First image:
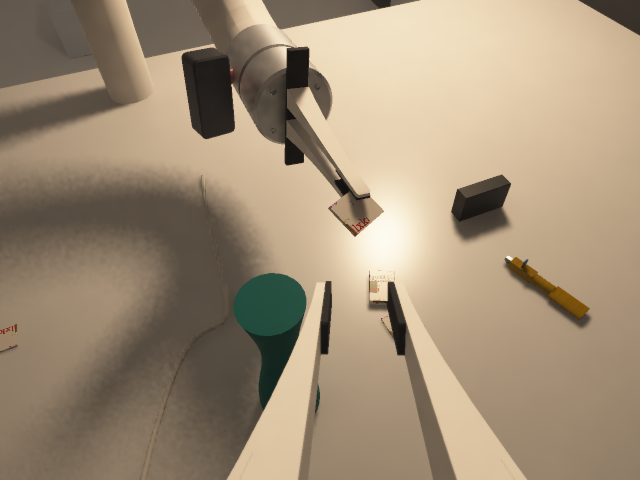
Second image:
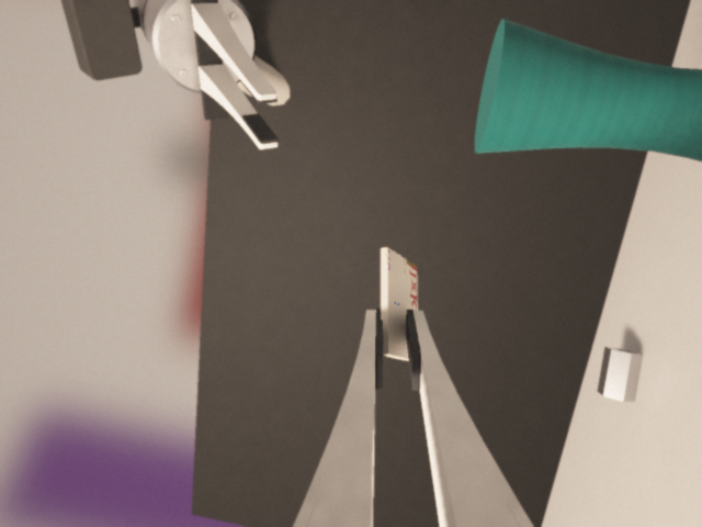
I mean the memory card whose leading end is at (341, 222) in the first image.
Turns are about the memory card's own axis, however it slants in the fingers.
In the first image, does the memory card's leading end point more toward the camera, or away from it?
Toward
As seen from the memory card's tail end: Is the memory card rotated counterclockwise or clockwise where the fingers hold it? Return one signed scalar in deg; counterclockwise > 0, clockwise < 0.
25
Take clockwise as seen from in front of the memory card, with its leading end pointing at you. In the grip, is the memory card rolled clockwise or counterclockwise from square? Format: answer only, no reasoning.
Clockwise
